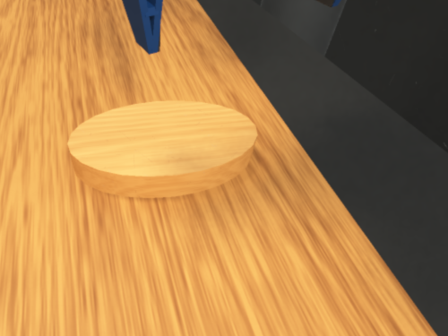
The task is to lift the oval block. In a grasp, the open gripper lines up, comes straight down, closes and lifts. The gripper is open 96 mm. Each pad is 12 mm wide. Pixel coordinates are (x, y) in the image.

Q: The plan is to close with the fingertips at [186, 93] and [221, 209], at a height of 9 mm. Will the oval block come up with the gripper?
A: Yes
